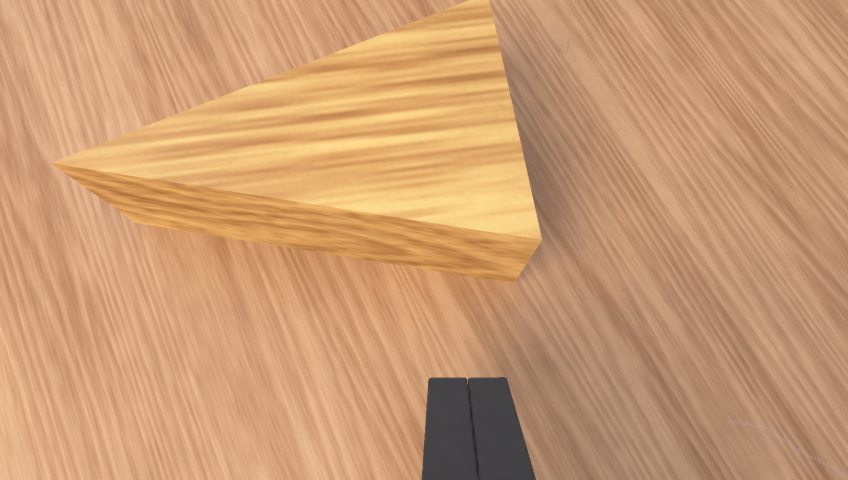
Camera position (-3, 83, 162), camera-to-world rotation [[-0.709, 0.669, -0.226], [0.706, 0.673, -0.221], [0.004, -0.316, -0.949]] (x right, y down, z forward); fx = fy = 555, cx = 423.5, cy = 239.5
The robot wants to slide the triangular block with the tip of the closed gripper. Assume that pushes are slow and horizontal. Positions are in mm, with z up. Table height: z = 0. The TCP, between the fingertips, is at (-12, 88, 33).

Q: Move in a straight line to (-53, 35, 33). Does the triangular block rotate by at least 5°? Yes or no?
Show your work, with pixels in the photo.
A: The push goes from (466, 407) to (428, 142).
In the photo, it goes mostly up.
The center of mass is at (370, 162). Projected to the push's height, it's at (365, 140).
The push's line passes right of the center of mass.
Pushing up, right of the center of mass, turns it counterclockwise.
Answer: Yes

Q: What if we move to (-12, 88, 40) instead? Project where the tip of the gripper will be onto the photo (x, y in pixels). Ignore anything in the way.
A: (470, 407)

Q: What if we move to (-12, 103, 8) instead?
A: (502, 454)

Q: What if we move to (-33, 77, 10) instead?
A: (484, 326)

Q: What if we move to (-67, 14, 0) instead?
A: (411, 124)
